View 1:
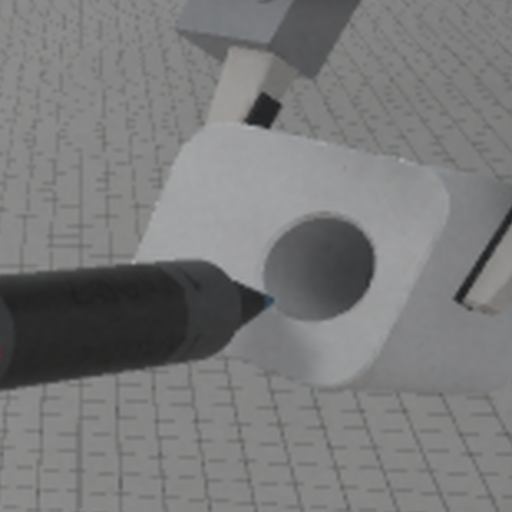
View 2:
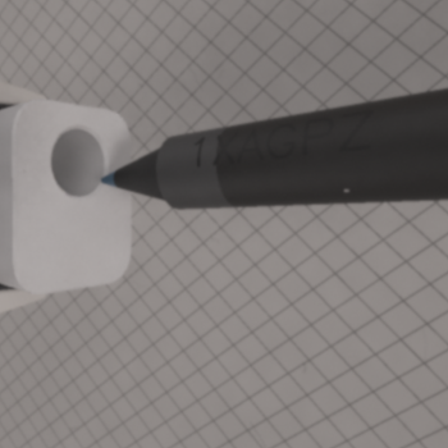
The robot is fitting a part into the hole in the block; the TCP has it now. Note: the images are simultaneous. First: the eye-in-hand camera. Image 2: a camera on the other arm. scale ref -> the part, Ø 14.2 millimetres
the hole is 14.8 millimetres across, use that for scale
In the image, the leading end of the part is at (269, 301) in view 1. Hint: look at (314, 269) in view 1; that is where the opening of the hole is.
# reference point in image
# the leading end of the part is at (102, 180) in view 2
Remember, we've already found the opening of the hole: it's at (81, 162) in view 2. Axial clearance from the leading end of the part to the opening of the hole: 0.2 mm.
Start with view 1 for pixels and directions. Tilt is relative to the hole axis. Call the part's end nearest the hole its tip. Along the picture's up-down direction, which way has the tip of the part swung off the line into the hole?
Upward
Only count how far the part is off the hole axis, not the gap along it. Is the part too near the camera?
No
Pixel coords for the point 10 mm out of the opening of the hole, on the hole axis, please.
(273, 264)
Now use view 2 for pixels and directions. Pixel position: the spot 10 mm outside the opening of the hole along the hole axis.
(112, 159)
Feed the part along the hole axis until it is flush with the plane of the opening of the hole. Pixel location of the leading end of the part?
(102, 180)
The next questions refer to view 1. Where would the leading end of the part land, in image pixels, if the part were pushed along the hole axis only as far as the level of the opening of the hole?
(270, 301)
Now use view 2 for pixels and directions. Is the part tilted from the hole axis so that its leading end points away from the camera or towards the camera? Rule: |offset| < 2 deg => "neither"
Towards
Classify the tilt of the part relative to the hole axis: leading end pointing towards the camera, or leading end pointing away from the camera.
Towards
